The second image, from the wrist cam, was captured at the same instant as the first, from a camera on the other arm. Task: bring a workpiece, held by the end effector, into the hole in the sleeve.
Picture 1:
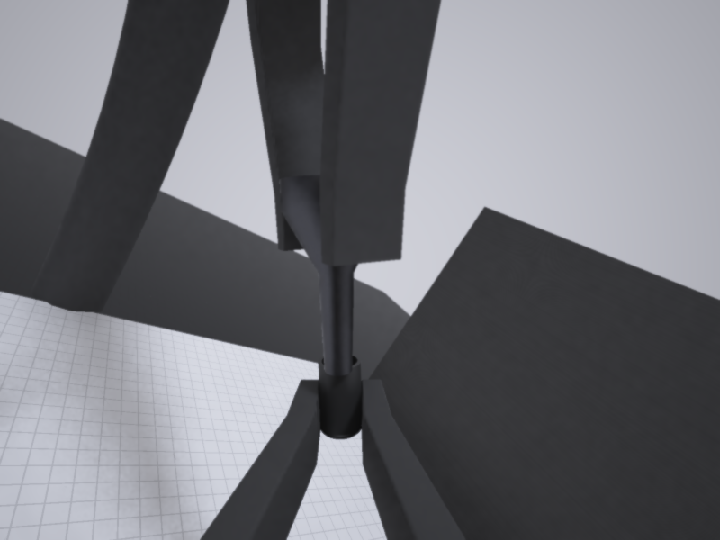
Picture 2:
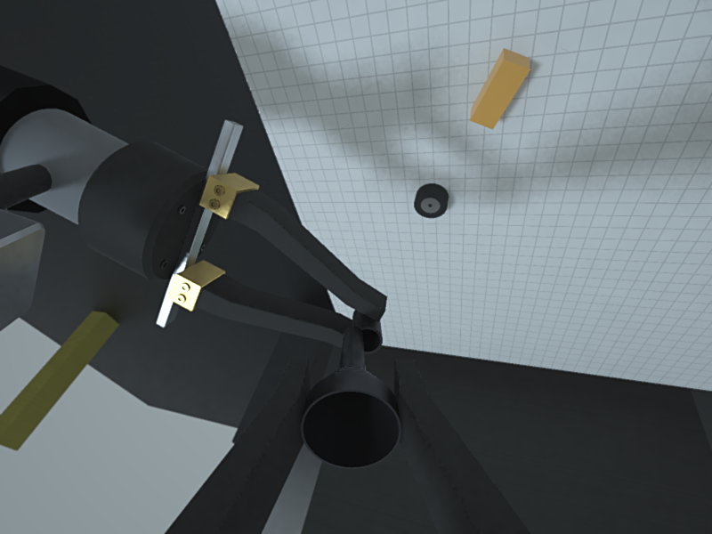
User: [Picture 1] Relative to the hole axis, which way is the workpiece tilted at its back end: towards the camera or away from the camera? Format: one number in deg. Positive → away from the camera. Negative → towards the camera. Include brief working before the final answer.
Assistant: If it were straight, the workpiece would be seen about 65° from end-on
It's seen about 65° from end-on
Its back end leans 65 - 65 = 0°
Answer: 0

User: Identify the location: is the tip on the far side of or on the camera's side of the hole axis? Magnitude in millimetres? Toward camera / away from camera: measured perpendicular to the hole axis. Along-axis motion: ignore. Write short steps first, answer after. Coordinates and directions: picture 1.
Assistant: Picture 1: tip at (338, 369), hole at (339, 360)
Picture 2: tip at (353, 334), hole at (367, 340)
Let g be the gap along the axis, d the offset away from picture 1's camera, and s the offset to the right in picture 1
s ≈ -0.5 mm
In picture 1 it looks -3.2 mm out along the axis: 0.92 g + 0.4 d = -3.2
In picture 2 it looks -7.3 mm across the axis (right is positive): 0.89 d - 0.45 s = -7.3
Solving: g = 0.2 mm, d = -8.5 mm
Answer: 8.5 mm to the camera's side

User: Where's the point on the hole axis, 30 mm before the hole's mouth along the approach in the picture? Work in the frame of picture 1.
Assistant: (337, 284)

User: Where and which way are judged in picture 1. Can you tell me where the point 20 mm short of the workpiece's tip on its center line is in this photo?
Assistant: (337, 316)

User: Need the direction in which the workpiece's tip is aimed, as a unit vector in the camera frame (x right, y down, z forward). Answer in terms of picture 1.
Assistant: [0.02, 0.99, 0.16]

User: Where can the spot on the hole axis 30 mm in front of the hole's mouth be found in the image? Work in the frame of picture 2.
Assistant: (368, 375)

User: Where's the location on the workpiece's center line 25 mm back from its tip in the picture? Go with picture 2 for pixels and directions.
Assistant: (352, 361)

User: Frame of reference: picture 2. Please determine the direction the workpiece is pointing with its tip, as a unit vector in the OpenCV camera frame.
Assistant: [0.03, -0.33, 0.94]

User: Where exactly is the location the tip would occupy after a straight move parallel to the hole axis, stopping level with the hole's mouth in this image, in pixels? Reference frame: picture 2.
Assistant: (353, 334)

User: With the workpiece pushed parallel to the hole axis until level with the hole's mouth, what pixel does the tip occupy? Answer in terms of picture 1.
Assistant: (338, 370)

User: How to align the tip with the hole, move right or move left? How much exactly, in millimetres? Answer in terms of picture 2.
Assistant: 7.4 mm right

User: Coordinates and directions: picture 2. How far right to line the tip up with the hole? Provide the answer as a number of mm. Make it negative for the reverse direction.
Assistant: 7.4

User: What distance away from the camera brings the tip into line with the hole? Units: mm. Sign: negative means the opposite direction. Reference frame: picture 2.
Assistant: 4.0

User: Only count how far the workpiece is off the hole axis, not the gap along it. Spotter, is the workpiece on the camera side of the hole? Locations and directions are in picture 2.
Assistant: Yes
